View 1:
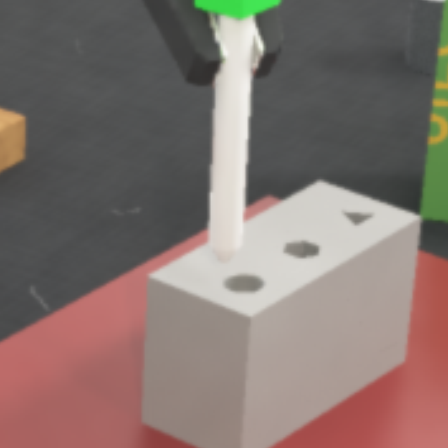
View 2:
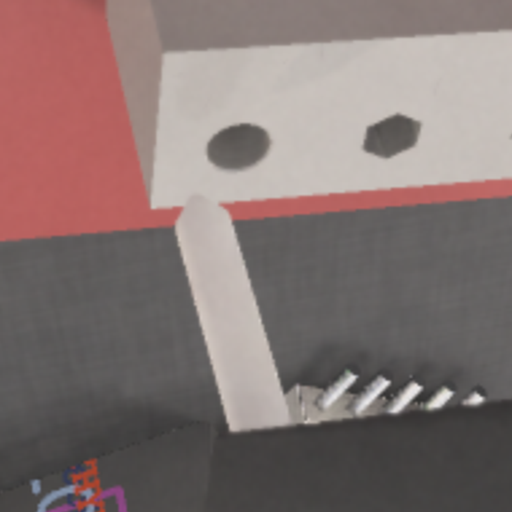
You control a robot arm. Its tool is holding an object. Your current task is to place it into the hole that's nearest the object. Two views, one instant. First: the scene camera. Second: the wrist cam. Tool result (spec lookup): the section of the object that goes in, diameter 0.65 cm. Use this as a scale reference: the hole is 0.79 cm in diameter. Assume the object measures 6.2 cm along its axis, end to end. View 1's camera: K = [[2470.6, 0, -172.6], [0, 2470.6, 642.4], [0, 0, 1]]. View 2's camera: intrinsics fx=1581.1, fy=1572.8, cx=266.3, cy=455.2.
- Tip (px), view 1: (224, 261)
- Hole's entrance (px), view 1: (243, 282)
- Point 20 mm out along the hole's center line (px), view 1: (249, 191)
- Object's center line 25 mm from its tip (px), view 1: (230, 142)
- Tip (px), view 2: (195, 198)
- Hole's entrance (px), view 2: (238, 148)
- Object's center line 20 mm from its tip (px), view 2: (233, 331)
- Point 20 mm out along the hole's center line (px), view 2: (274, 277)
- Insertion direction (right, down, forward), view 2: [-0.21, -0.84, 0.50]
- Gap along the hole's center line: 7 mm
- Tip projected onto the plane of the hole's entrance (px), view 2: (184, 152)
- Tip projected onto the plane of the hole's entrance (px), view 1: (222, 294)
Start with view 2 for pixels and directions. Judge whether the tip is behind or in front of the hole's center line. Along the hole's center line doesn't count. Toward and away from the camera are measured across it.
In front
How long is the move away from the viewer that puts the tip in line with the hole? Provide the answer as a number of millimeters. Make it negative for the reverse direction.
2
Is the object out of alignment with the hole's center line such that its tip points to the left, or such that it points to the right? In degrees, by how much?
1° left
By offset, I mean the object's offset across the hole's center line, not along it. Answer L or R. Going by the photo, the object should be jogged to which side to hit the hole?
R
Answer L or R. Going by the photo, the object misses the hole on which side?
L
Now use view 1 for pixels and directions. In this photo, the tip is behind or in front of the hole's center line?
In front
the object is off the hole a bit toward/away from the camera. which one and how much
toward, 5 mm
